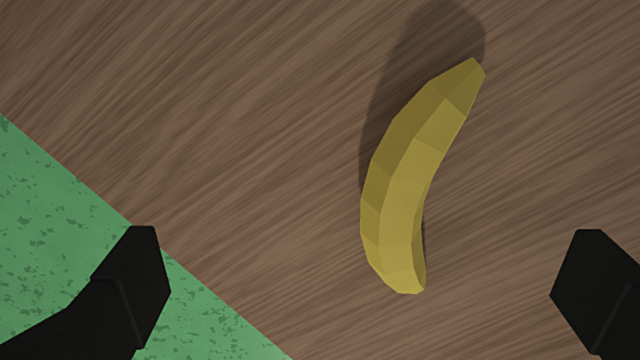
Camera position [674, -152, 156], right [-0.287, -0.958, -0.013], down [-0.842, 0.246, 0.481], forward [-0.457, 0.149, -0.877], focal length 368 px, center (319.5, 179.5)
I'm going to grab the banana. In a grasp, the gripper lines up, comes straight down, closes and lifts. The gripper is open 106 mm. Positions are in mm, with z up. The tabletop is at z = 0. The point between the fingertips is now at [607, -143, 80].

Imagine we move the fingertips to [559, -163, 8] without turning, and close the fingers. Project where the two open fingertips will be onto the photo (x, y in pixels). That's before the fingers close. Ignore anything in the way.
[304, 226] and [520, 228]

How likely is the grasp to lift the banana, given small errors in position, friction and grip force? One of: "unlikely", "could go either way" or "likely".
likely
